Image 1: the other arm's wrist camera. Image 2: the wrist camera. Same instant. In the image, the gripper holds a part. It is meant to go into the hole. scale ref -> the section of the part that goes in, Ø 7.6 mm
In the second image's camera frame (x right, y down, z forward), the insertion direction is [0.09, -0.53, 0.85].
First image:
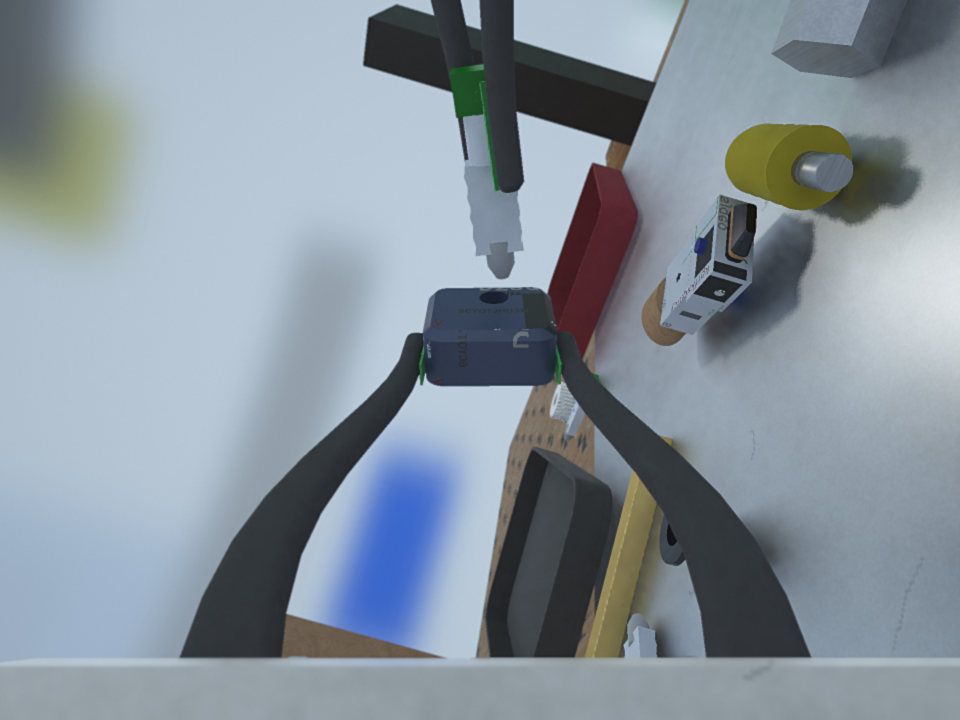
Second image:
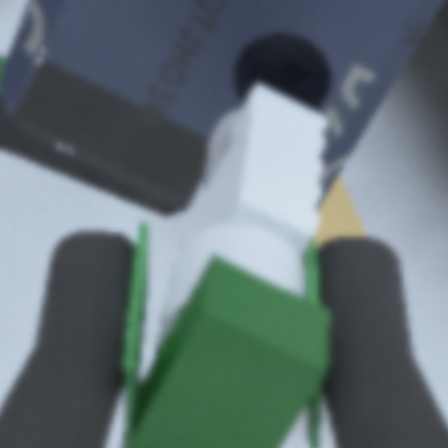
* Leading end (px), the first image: (502, 276)
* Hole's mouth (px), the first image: (493, 297)
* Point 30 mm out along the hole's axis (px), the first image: (493, 192)
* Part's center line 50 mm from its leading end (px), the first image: (479, 82)
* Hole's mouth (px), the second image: (282, 78)
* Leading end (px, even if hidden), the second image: (258, 134)
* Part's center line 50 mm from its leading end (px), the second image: (222, 399)
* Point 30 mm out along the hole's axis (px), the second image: (256, 251)
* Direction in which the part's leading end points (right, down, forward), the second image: [0.07, -0.42, 0.90]
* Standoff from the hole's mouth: 6.7 mm
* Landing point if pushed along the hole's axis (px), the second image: (264, 99)
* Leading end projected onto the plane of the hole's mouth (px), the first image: (502, 298)
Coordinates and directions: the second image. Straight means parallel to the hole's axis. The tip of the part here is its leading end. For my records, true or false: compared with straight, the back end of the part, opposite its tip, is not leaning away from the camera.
True
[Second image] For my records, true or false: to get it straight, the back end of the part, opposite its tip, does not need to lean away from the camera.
False
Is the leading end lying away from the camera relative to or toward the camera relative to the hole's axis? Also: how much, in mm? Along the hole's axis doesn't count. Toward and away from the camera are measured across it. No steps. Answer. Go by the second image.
Away, 2.2 mm
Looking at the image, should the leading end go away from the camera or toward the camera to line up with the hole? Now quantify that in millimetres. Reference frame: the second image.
Toward, 2.2 mm
